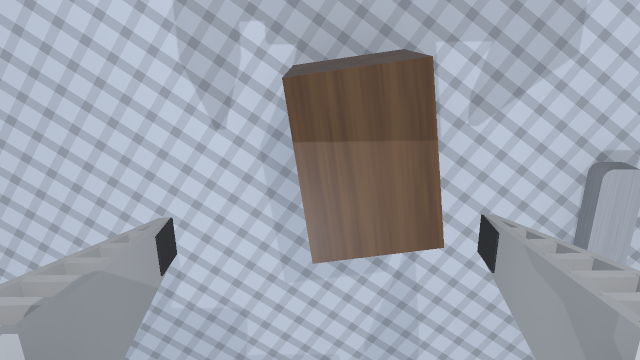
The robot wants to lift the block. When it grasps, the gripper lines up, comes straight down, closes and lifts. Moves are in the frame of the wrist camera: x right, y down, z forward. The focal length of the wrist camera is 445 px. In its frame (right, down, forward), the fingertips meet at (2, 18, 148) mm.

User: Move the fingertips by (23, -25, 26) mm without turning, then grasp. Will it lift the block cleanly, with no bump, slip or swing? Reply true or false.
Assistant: true

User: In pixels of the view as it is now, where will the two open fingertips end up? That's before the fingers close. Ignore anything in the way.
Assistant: (256, 164) and (515, 161)

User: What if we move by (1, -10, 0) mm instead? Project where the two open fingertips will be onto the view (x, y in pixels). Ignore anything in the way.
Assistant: (178, 207) and (482, 203)

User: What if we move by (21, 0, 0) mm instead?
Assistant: (236, 236) and (541, 233)

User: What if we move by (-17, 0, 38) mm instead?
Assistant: (164, 224) and (405, 222)

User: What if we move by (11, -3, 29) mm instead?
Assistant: (227, 218) and (481, 215)

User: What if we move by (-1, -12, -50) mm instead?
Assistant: (99, 211) and (557, 206)

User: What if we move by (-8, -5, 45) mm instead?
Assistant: (190, 211) and (424, 209)

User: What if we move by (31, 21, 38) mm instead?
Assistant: (279, 274) and (521, 272)
